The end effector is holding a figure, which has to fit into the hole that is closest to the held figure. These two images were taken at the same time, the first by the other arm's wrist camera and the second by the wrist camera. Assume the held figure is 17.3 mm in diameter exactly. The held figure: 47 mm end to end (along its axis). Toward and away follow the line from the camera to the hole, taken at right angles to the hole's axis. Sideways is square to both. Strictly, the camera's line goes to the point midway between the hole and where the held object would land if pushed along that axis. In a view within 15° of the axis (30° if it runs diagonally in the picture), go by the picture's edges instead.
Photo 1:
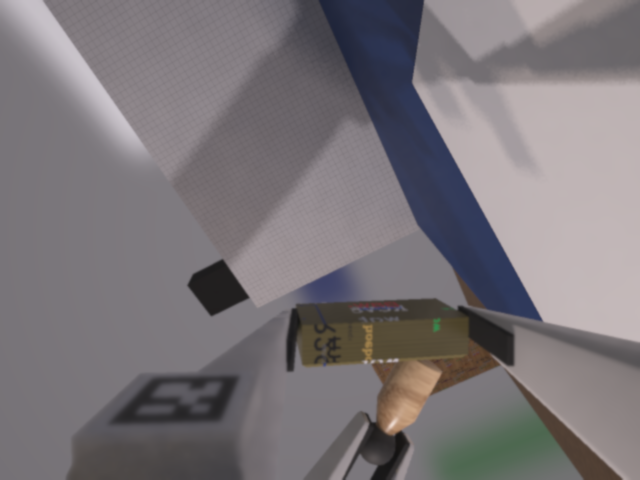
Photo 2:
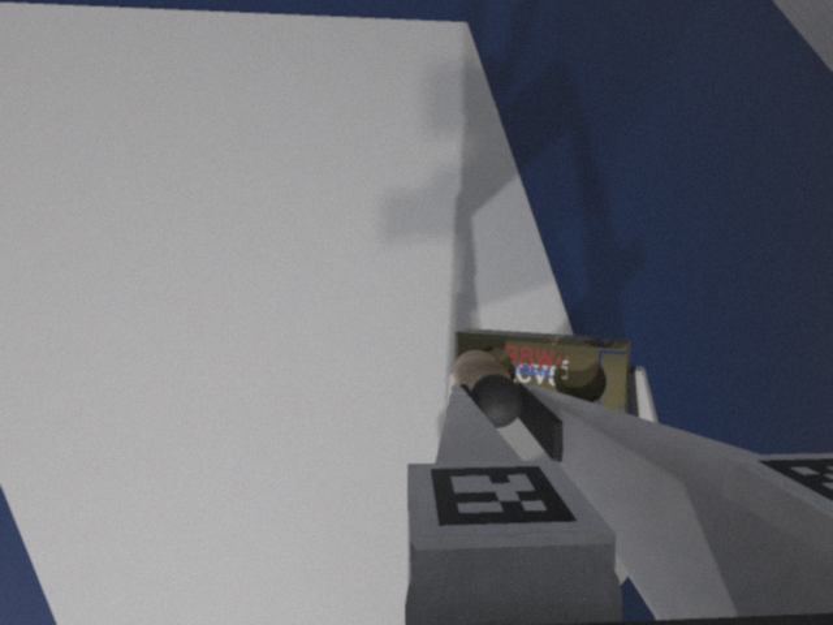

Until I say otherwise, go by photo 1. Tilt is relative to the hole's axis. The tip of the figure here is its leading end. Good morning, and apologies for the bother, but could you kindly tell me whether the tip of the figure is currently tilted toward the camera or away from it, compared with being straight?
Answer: Away
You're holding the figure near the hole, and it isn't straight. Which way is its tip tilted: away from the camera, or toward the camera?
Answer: away
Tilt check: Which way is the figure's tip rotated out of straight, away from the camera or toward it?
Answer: The tip is rotated 12.7° away from the camera.
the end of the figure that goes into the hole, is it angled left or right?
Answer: right
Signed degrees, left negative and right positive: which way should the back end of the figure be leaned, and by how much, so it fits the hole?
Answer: +27.3°
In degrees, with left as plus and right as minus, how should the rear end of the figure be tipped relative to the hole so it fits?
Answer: -27.3°
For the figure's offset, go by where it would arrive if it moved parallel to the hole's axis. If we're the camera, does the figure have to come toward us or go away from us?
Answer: toward us
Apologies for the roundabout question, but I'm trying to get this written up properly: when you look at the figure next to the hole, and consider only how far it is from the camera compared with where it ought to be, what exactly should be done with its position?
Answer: Move it closer to the camera
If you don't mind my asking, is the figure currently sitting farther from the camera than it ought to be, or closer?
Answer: farther
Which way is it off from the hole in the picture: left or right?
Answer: Right
